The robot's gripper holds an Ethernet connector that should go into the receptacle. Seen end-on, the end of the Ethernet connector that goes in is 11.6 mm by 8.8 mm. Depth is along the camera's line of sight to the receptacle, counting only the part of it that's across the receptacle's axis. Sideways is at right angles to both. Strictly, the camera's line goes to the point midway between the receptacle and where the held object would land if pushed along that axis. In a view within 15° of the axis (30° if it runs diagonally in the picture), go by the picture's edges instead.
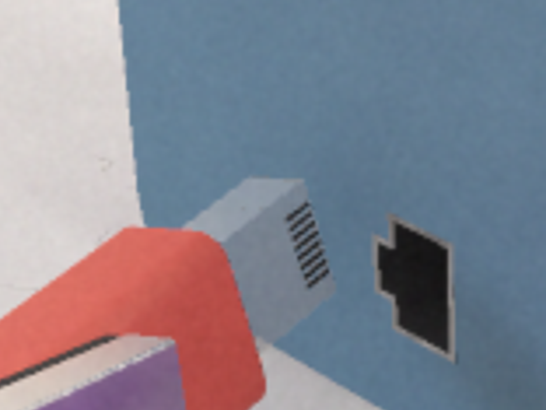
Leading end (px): (294, 232)
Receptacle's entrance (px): (422, 287)
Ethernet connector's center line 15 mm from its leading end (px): (195, 310)
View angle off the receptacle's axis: 54°
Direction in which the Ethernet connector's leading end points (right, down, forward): [0.58, -0.44, 0.69]
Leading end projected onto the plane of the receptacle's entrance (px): (348, 201)
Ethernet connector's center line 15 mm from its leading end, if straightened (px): (173, 300)
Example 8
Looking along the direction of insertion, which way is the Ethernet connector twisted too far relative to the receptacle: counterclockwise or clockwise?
counterclockwise
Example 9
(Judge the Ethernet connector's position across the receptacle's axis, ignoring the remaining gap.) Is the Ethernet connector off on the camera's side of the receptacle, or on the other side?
the other side
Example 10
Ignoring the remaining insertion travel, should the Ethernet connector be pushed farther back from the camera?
No.
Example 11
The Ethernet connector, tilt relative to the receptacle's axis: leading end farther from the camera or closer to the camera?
Farther
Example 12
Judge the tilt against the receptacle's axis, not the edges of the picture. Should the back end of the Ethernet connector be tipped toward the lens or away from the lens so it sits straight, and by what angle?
Away from the lens, 8°
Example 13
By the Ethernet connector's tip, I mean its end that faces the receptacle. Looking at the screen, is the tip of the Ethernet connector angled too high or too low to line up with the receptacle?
Too high
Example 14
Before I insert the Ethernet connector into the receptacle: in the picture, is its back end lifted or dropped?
Dropped
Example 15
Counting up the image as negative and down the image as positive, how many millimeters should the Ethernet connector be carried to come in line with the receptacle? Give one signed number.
+10.4 mm
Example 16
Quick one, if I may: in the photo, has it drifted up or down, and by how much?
Up, 10.4 mm
